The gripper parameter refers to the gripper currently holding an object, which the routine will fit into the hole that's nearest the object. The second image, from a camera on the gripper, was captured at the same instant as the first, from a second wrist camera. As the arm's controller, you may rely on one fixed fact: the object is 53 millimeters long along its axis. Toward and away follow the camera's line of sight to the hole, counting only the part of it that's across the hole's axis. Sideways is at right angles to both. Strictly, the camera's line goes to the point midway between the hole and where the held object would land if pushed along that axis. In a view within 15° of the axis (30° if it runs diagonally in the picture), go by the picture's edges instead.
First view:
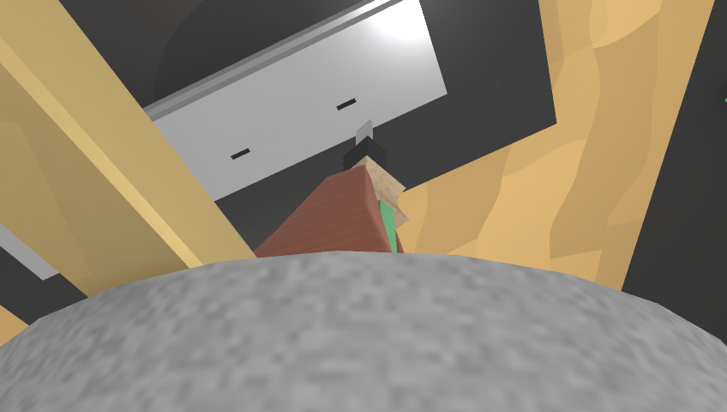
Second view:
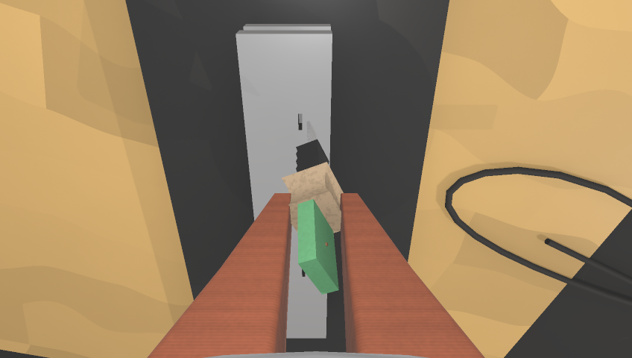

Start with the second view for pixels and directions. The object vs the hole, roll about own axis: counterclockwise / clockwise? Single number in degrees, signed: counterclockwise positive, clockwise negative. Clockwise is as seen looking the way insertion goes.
23

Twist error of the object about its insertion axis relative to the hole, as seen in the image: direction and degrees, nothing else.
counterclockwise 23°

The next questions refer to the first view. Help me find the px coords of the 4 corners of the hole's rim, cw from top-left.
(336, 106), (354, 97), (356, 102), (338, 110)

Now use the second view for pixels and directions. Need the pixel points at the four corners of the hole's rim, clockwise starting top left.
(298, 113), (302, 113), (302, 129), (298, 129)

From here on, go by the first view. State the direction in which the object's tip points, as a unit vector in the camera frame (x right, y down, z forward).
[0.00, -0.64, 0.77]

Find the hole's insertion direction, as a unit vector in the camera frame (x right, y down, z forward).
[-0.17, -0.55, 0.82]

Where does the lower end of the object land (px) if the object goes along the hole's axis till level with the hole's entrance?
(358, 112)

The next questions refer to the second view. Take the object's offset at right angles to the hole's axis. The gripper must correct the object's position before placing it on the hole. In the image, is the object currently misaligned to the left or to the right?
To the right

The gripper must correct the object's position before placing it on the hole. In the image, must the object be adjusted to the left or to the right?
To the left

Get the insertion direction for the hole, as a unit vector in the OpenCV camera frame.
[0.00, -0.50, 0.86]

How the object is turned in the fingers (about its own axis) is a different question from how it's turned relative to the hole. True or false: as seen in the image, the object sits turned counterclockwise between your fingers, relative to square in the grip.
True

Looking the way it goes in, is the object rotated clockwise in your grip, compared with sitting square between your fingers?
No

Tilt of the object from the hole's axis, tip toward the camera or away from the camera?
Toward

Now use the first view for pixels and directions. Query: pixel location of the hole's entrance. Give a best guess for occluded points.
(346, 104)

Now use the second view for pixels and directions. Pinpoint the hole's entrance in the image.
(300, 122)

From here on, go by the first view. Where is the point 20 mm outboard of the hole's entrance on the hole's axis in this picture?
(358, 134)

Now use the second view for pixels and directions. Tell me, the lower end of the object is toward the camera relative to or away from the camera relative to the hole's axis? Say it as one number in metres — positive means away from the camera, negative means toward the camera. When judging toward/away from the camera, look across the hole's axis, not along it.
-0.0023

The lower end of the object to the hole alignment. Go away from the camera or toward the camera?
Away

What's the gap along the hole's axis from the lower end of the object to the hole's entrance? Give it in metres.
0.0094 m

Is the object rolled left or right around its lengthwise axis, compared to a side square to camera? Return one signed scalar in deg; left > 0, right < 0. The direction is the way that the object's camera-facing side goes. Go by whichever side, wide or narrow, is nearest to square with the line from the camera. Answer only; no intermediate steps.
21

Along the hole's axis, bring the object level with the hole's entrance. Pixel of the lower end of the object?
(311, 116)

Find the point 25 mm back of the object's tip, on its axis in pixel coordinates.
(314, 183)

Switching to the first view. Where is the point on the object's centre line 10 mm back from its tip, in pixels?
(364, 147)

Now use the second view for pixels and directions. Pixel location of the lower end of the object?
(311, 127)

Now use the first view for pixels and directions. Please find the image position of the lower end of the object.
(364, 126)

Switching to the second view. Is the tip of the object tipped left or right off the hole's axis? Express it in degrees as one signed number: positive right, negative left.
-3

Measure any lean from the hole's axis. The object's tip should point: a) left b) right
b

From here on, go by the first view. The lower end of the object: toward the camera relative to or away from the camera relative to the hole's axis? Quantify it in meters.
Away, 0.0037 m

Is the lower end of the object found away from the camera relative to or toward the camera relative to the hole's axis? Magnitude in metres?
Away, 0.0037 m
